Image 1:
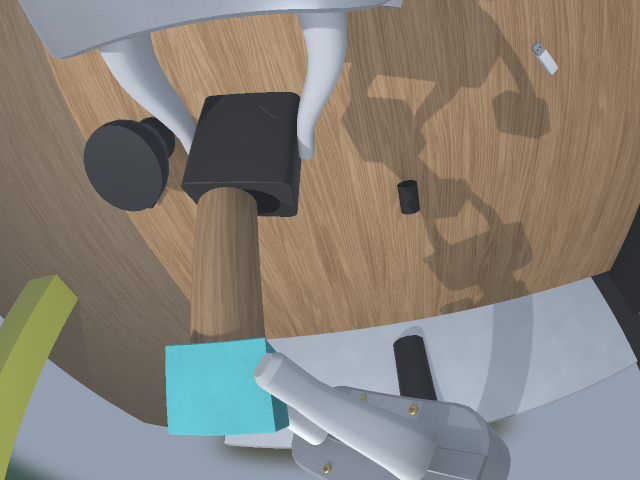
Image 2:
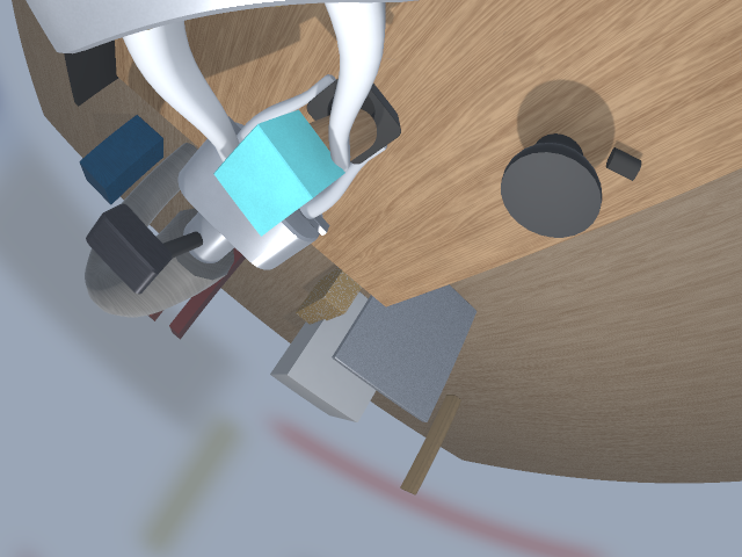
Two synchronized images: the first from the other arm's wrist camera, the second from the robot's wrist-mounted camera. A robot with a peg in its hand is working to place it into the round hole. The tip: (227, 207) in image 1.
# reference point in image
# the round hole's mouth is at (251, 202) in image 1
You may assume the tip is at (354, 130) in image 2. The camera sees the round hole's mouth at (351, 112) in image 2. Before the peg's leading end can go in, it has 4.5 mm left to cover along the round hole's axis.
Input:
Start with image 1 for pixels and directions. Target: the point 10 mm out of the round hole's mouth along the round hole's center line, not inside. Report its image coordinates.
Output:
(248, 222)

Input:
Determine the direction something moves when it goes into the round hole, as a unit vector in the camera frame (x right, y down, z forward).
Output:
[0.04, -0.96, 0.29]

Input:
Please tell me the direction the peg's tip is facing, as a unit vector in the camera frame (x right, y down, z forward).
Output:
[-0.15, -0.84, 0.52]

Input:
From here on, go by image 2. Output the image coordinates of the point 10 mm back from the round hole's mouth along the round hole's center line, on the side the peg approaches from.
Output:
(349, 114)

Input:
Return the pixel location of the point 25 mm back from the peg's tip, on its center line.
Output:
(336, 139)

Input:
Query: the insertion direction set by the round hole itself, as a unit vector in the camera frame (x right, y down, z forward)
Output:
[0.04, -0.59, 0.81]

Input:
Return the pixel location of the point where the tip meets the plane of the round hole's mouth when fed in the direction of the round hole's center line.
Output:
(355, 128)

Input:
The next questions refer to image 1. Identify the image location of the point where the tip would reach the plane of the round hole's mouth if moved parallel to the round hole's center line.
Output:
(228, 198)

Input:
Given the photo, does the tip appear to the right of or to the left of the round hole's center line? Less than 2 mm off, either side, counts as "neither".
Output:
left

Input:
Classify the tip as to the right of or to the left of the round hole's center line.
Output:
left

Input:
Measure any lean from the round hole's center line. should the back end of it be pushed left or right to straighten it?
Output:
left

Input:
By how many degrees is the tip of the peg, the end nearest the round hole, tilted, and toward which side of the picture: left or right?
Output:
6° to the left

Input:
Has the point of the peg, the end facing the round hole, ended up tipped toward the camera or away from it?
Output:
Away from it

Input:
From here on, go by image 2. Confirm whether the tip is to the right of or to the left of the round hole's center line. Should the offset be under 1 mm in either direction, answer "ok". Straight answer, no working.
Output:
right

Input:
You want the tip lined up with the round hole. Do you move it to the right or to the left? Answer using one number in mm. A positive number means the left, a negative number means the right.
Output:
2.5
